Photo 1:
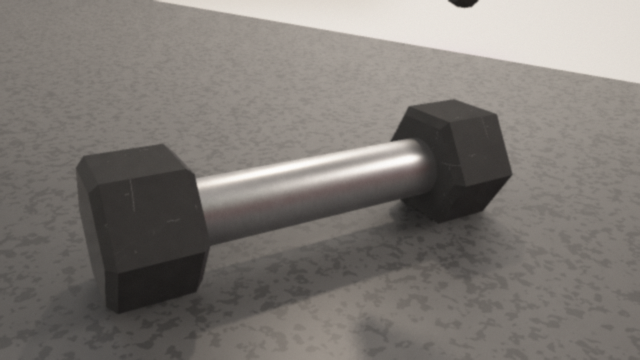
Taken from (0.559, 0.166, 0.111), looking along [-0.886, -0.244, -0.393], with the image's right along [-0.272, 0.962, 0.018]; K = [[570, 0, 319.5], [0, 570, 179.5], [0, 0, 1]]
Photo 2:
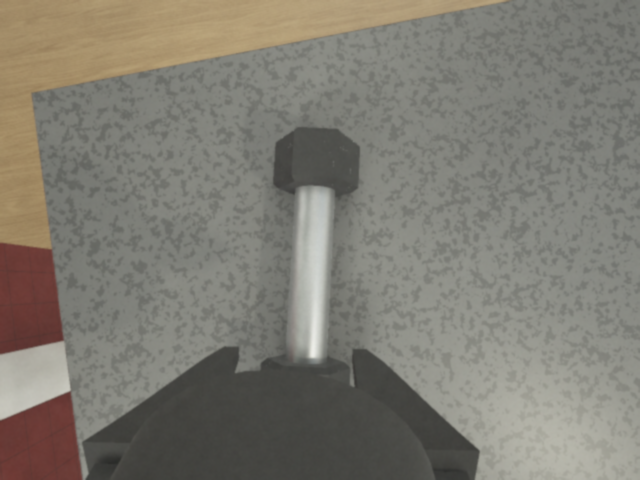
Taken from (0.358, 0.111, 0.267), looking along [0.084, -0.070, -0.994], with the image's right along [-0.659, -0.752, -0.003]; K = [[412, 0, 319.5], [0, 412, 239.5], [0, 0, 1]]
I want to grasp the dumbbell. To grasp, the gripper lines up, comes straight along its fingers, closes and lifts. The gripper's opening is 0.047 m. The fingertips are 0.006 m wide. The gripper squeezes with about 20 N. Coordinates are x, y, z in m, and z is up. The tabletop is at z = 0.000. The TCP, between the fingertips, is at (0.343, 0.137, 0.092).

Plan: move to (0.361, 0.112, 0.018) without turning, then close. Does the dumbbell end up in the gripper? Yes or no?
Yes

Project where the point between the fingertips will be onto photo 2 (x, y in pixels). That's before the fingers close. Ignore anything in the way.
(315, 281)

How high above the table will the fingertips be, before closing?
0.018 m
